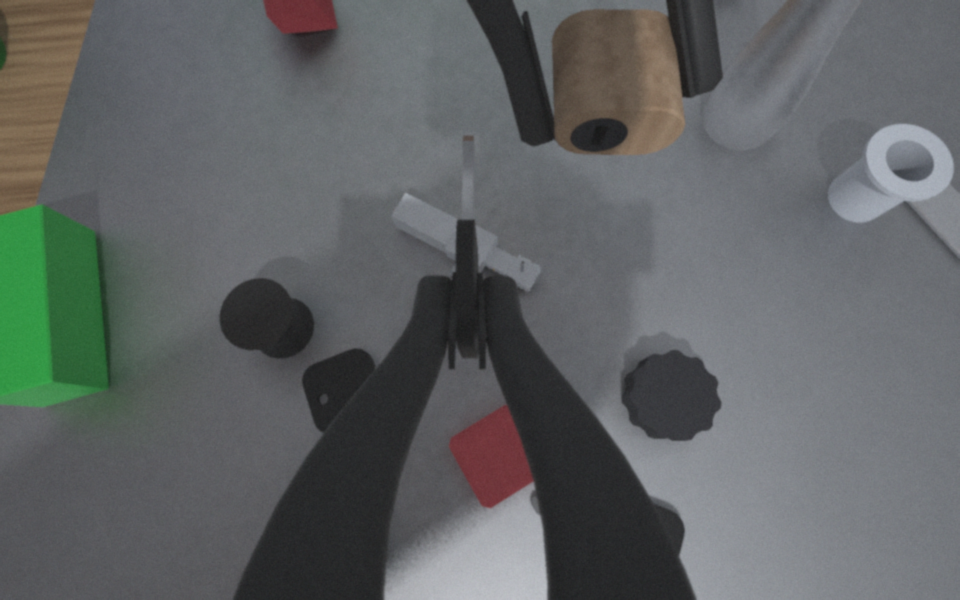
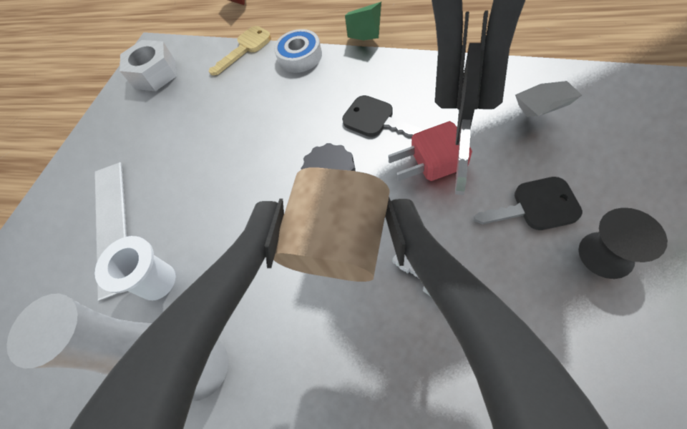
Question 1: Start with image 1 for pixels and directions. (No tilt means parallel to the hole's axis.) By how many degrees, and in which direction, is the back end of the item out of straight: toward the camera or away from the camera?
2°, away from the camera
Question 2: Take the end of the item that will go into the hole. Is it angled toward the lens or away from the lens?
Toward the lens
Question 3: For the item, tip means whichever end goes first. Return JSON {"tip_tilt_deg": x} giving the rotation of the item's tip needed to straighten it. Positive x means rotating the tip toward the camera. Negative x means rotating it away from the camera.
{"tip_tilt_deg": -2}
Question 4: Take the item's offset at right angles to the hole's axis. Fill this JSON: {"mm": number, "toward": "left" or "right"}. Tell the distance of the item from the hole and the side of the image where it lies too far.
{"mm": 29.7, "toward": "left"}
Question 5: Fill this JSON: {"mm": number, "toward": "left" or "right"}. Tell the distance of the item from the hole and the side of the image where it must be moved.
{"mm": 29.7, "toward": "right"}
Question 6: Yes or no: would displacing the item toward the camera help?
No
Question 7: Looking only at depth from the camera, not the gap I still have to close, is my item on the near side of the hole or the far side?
It's on the near side.
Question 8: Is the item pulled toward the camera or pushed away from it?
pulled
